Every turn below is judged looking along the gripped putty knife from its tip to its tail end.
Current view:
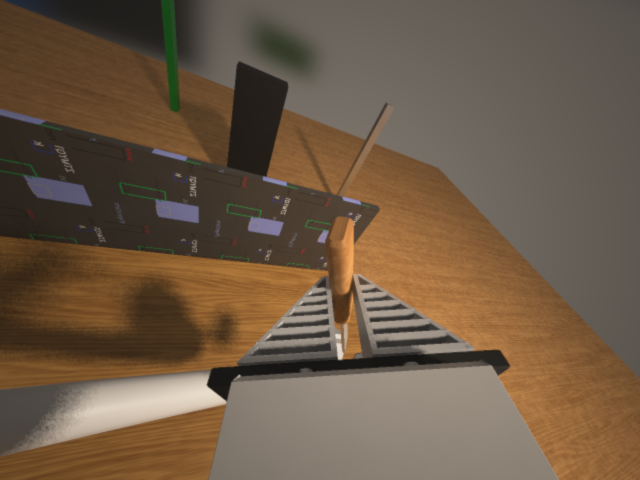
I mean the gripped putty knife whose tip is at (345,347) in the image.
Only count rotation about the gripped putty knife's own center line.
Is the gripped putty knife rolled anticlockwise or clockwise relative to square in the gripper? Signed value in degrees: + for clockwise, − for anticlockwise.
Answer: -17

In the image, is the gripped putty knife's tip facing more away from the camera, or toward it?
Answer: away
